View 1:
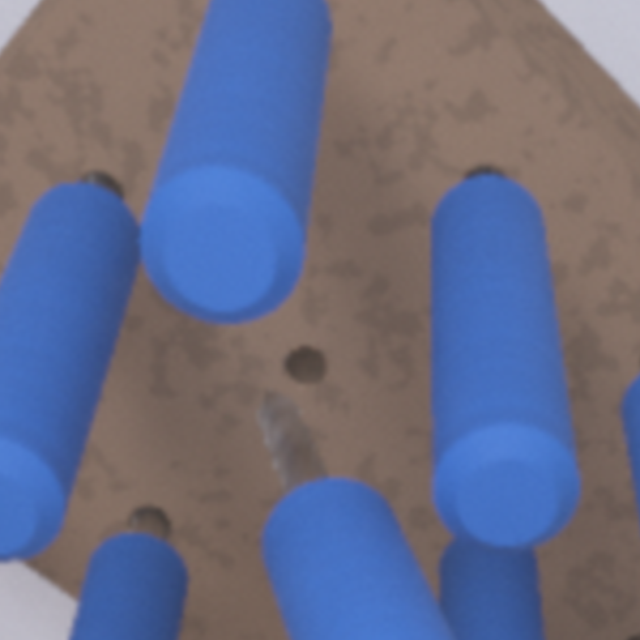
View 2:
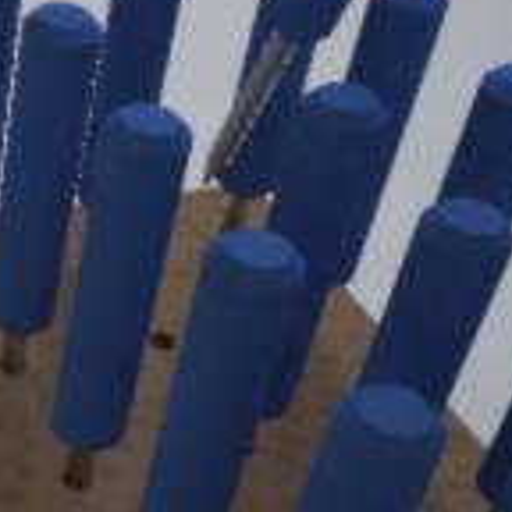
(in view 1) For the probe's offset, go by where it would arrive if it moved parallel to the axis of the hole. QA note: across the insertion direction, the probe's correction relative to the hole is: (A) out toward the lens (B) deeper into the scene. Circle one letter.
B
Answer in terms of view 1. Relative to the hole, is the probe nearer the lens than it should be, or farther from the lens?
Nearer
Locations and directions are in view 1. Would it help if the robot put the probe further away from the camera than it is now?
Yes
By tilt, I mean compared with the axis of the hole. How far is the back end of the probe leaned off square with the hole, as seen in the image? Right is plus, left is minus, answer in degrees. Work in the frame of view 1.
12°
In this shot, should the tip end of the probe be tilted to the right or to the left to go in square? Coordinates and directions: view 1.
It should be tilted to the right.
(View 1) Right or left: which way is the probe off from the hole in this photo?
It's off to the left.
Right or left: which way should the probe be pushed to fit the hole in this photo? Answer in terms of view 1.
It should be pushed to the right.
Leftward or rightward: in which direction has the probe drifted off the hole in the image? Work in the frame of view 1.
Leftward
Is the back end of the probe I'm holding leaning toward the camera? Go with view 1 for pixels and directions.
Yes.
